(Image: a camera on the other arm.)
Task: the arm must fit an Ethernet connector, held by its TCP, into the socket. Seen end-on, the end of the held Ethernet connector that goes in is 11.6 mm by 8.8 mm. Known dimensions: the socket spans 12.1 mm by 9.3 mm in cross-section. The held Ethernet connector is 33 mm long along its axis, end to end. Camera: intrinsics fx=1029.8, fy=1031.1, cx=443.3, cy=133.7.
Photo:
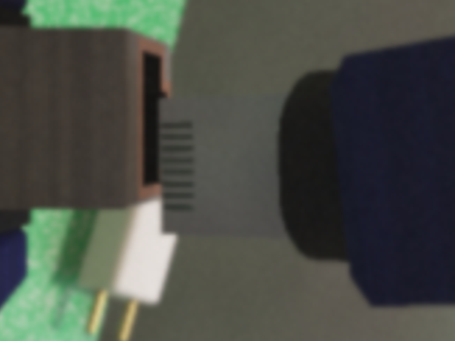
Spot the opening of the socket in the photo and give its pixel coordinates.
(151, 119)
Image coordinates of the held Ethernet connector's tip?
(183, 165)
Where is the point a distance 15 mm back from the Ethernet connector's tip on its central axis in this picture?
(325, 165)
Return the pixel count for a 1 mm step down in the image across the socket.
11.0
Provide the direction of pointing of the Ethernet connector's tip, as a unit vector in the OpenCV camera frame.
[-0.89, 0.02, 0.46]
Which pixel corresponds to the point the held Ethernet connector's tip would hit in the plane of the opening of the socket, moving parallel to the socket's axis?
(143, 165)
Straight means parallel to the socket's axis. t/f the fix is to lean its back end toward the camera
false
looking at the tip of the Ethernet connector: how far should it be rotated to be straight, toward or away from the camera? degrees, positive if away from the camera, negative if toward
-29°
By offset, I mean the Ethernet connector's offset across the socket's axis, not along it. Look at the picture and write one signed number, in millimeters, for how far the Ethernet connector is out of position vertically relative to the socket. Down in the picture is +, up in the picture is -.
+4.1 mm
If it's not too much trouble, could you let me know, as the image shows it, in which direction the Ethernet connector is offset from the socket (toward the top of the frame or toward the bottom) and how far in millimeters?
Toward the bottom of the frame, 4.1 mm
